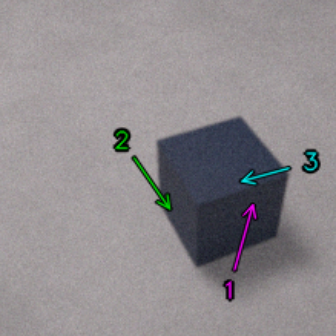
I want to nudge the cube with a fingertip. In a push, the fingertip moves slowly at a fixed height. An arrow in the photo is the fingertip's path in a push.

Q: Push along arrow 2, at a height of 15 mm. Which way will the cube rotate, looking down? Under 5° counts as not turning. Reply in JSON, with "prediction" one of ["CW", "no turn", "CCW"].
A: {"prediction": "CCW"}

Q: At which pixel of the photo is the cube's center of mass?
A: [218, 190]
